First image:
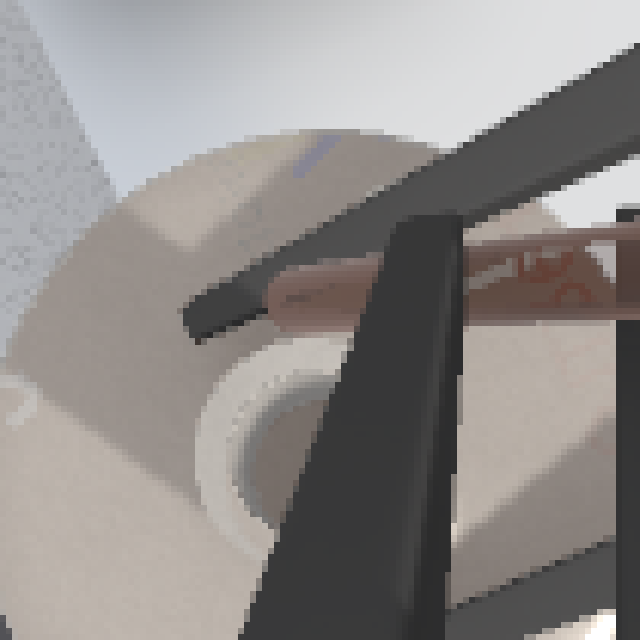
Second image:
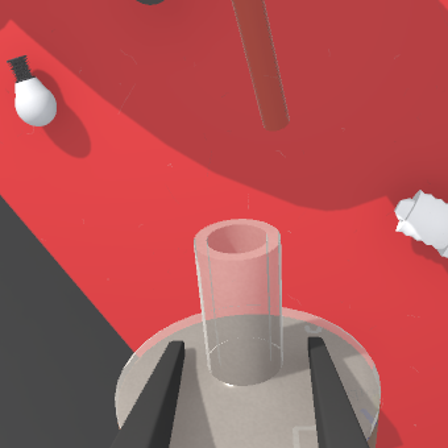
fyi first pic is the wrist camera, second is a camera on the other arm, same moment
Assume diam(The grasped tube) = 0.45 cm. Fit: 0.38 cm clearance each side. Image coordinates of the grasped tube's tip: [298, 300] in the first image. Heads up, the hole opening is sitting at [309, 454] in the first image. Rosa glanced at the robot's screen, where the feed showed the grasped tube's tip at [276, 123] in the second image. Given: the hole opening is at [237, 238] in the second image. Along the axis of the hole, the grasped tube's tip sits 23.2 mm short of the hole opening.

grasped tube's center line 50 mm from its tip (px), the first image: [561, 276]
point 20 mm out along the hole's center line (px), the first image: [297, 439]
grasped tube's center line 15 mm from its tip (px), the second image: [255, 35]
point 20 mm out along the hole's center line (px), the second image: [230, 137]
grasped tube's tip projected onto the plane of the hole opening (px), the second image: [279, 245]
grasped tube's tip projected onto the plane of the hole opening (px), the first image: [312, 333]
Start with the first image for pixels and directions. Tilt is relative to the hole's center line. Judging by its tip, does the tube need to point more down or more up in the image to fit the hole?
down
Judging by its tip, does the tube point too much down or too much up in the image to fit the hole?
up
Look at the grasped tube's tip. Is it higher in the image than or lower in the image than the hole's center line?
higher
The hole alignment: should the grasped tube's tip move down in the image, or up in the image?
down
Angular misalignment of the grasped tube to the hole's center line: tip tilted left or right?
left
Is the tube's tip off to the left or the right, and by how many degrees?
The left, 17°
